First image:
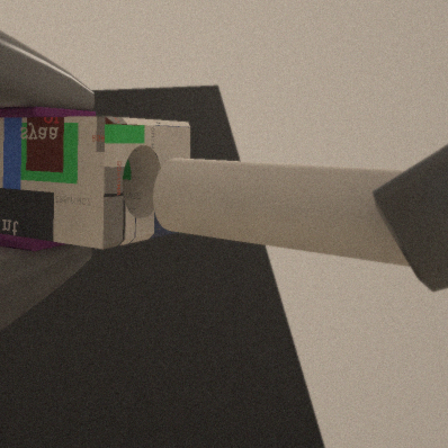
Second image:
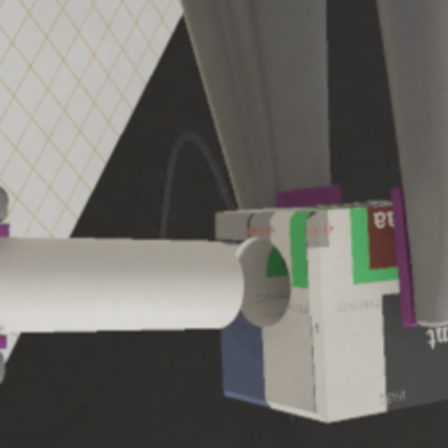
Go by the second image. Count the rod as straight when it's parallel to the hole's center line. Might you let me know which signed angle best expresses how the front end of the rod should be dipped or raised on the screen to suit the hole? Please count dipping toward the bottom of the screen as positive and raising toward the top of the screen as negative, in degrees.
-5.0°

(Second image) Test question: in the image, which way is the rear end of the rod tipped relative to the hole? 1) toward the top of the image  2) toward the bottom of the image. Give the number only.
1

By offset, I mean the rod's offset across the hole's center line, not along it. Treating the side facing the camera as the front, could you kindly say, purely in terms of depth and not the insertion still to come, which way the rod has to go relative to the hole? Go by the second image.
Toward the front

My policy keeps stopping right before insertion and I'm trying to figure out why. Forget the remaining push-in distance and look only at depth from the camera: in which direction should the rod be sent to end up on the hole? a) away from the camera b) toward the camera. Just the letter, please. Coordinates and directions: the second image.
b

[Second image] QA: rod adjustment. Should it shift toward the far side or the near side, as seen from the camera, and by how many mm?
Near side, 2.4 mm
